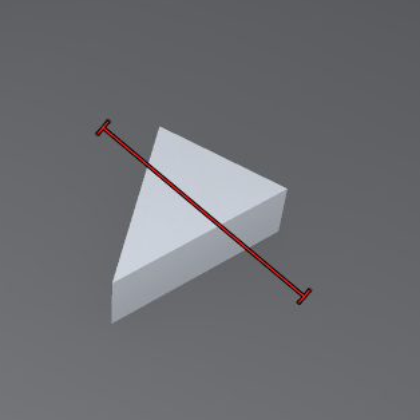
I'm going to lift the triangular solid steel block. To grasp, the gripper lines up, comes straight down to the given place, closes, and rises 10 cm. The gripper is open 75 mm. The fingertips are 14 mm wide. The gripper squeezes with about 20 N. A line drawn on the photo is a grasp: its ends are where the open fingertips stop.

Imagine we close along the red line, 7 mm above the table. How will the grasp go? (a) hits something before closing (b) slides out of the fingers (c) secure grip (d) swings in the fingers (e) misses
c
